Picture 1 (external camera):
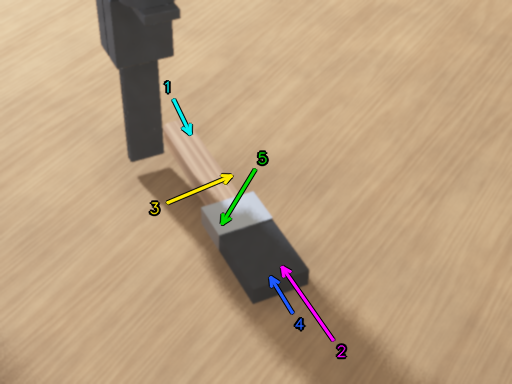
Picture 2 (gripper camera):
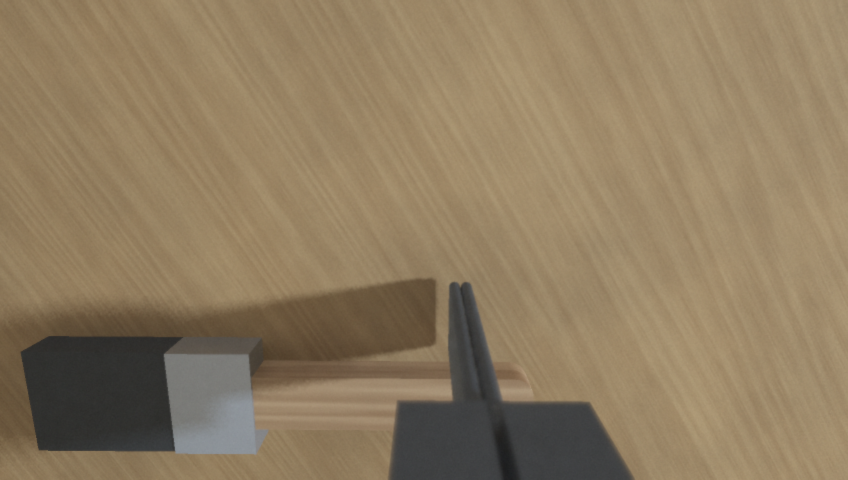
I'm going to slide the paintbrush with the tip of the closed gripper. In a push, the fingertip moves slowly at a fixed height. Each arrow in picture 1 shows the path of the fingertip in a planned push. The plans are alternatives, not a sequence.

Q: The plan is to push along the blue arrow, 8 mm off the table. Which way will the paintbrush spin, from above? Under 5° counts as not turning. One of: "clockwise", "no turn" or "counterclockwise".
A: no turn

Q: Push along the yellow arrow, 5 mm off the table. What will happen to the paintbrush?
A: It slides, and turns clockwise by about 25° (seen from above).
